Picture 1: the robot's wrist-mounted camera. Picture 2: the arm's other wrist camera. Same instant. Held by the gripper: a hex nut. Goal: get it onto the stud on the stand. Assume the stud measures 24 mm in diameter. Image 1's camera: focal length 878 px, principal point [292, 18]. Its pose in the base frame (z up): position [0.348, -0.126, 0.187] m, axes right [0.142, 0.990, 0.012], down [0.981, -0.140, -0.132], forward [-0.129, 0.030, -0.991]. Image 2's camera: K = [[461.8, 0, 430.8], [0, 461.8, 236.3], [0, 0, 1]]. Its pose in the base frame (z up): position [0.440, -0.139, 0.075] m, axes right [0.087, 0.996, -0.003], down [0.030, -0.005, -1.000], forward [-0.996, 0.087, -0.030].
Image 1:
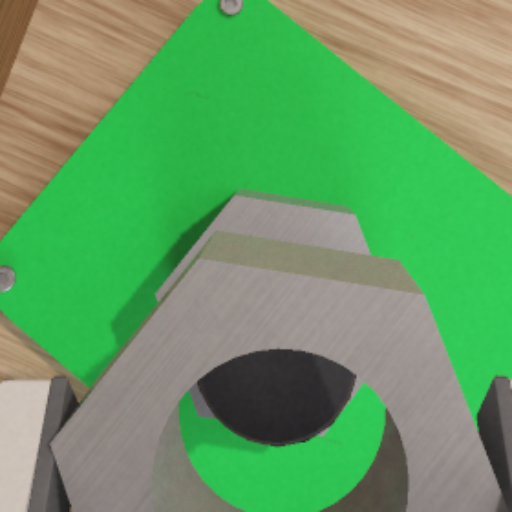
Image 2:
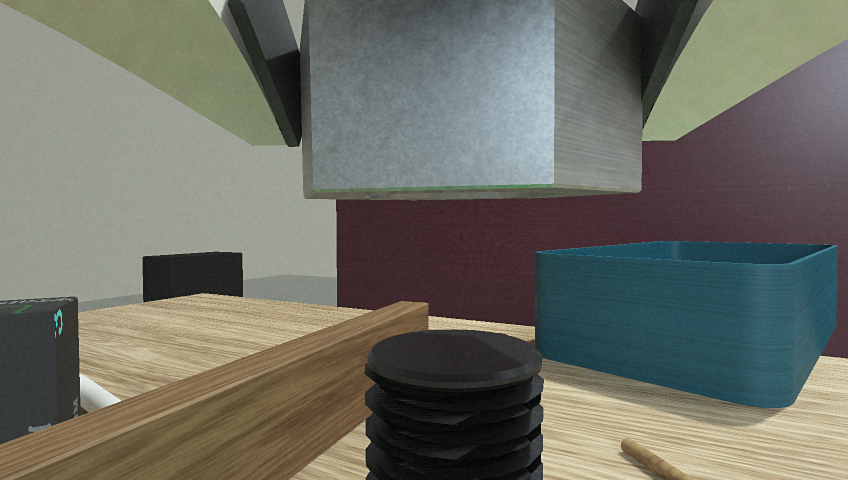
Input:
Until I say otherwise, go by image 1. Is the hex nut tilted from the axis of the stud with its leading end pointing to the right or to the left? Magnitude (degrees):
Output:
0°

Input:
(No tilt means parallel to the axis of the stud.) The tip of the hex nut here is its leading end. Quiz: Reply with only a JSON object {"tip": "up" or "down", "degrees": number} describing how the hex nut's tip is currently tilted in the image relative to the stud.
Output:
{"tip": "up", "degrees": 2}

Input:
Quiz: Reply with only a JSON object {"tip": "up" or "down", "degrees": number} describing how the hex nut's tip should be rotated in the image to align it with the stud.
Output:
{"tip": "down", "degrees": 2}

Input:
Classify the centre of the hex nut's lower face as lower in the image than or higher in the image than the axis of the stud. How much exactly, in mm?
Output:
Lower, 1 mm
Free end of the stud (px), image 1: [276, 361]
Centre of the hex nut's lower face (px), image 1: [282, 409]
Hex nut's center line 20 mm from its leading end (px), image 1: [280, 480]
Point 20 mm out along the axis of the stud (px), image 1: [275, 404]
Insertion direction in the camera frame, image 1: [-0.01, 0.13, 0.99]
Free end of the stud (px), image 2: [453, 348]
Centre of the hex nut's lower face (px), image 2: [459, 196]
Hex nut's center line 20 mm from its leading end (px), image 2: [457, 39]
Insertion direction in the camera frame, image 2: [0.00, 1.00, 0.03]
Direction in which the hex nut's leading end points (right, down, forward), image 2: [0.01, 1.00, 0.06]
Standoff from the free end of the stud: 20 mm
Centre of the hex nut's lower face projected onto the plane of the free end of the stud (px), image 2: [459, 349]
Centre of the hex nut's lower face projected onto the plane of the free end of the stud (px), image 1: [282, 364]

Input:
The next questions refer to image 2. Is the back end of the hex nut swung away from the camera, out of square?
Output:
No

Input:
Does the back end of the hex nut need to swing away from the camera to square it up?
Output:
Yes
